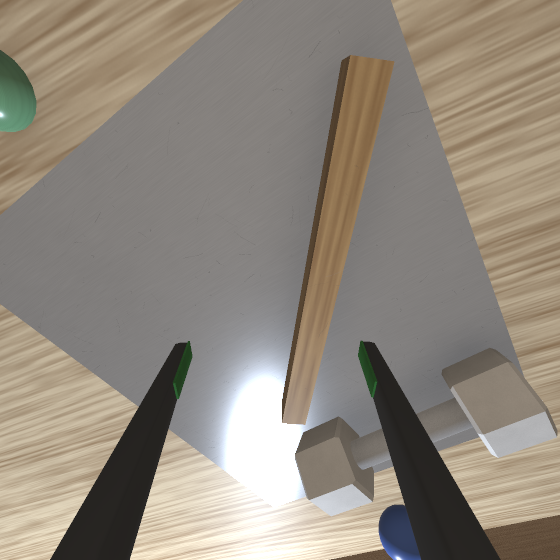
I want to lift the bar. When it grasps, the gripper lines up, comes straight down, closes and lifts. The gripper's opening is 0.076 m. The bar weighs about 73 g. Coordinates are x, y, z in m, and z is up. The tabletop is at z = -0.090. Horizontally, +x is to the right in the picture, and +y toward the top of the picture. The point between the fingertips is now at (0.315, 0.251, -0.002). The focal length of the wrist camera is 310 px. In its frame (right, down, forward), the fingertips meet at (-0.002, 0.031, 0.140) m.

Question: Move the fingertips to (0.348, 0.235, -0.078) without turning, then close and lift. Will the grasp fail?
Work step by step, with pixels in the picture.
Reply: Open fingertips: (268, 289) and (378, 289)
Their height above the table: 0.012 m
Way in: clear.
The fingers overlap it by 0.010 m from their tips.
Width at the pads: 0.021 m
Once gripped, the pads press on it about 5° from head-on.
Weight: about 73 g
Center of mass: (318, 290), 0.001 m horizontally from the middle of where it's gripped
The pads can hold that.
Answer: No.
